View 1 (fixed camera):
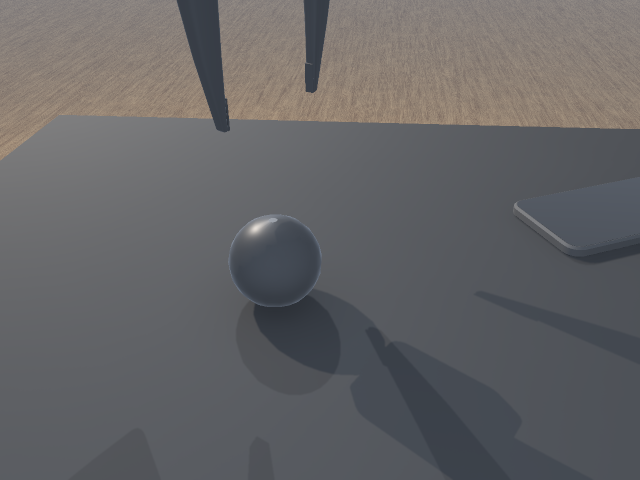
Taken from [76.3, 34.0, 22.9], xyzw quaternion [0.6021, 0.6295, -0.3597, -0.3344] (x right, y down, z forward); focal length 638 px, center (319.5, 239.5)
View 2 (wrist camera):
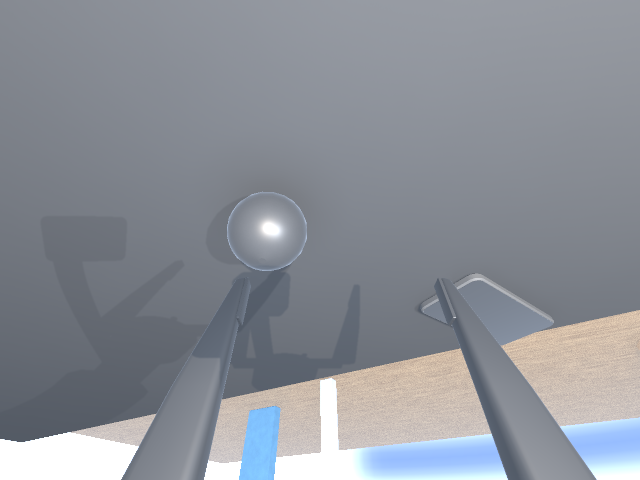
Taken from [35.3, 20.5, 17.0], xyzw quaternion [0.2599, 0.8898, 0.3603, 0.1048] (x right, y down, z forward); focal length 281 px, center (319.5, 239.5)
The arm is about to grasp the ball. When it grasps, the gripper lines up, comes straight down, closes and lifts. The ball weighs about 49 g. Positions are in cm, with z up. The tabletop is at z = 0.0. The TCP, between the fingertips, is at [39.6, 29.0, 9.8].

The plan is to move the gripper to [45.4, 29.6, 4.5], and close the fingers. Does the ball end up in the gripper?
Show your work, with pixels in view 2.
Open fingertips: [203, 250] and [324, 250]
Their height above the table: 4.5 cm
Way in: clear.
The fingers overlap it by 0.9 cm from their tips.
They meet a corner or a slope.
That's too steep for friction to hold.
Answer: No.
